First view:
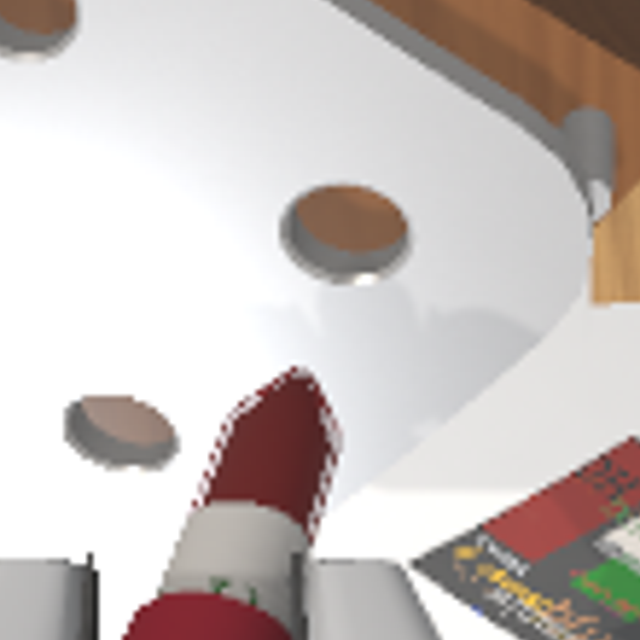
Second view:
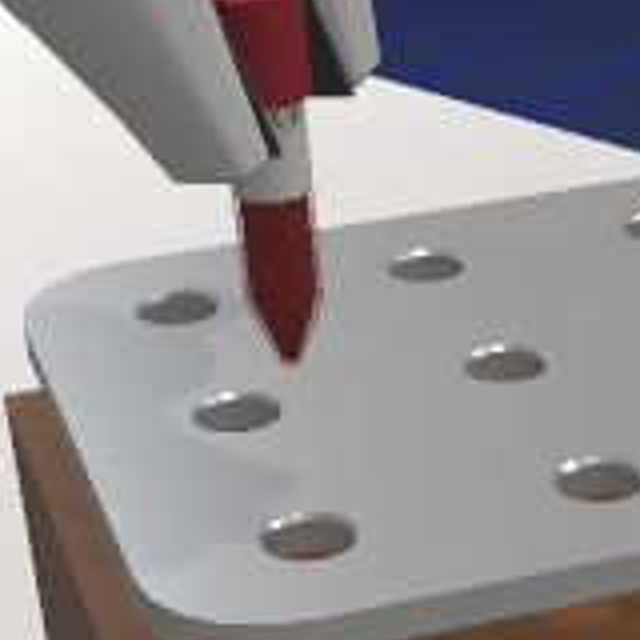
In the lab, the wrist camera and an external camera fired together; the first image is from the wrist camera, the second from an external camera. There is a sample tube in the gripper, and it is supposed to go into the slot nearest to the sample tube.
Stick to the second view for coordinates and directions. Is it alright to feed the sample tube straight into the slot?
Yes. It's lined up and straight, so slide it straight in.
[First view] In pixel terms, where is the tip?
(301, 376)
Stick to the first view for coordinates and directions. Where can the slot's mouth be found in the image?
(346, 235)
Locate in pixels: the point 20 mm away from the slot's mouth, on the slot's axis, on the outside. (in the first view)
(304, 367)
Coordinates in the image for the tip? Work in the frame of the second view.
(291, 364)
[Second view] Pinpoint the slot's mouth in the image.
(309, 536)
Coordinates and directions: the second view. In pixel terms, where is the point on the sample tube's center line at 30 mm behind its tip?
(262, 96)
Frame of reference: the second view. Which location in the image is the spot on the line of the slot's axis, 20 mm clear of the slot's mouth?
(292, 374)
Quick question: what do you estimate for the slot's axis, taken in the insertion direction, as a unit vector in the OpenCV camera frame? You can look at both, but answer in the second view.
[0.03, 0.84, 0.54]
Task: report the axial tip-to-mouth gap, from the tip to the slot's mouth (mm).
21.2 mm
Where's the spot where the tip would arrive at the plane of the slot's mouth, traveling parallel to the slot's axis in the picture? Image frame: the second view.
(309, 535)
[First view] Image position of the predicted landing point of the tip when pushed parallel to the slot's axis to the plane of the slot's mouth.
(345, 235)
